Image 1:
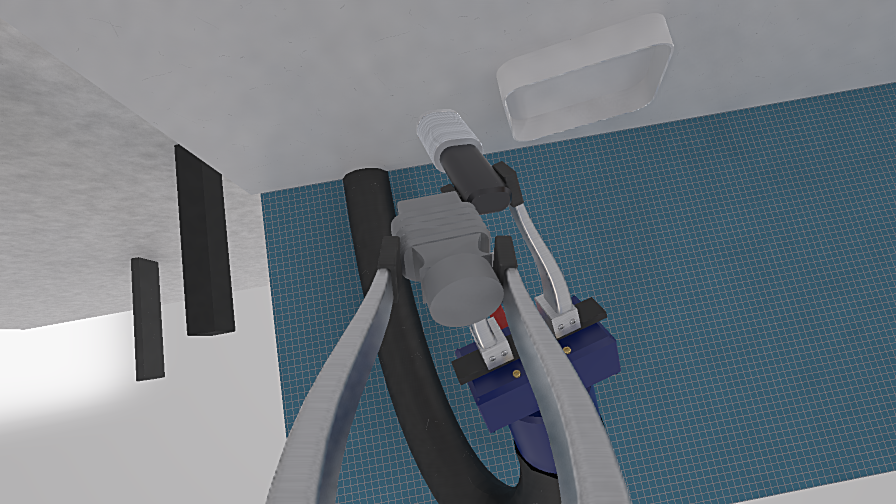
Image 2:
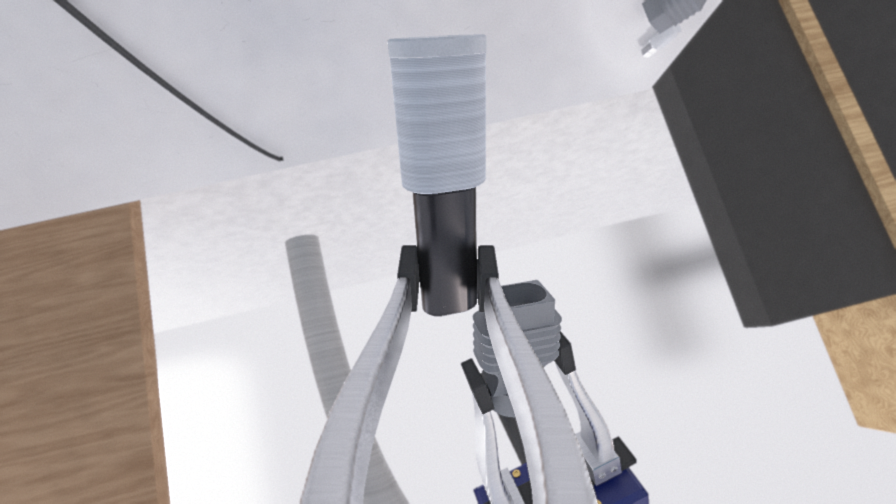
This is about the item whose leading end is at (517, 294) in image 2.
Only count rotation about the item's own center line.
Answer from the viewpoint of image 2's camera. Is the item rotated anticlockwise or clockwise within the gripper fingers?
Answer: clockwise
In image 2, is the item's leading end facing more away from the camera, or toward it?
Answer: toward
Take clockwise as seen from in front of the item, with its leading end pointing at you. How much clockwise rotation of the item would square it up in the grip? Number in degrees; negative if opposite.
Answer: -3
